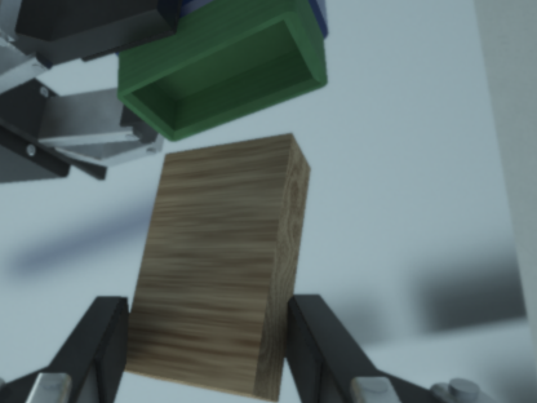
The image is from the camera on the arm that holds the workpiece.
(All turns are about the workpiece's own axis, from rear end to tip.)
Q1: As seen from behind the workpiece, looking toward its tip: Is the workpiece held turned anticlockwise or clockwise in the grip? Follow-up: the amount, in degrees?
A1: Anticlockwise, 27.2°
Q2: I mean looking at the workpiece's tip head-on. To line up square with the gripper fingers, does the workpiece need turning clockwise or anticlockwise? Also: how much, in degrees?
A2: Anticlockwise, 27.2°
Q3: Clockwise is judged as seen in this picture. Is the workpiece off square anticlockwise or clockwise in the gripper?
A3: Anticlockwise
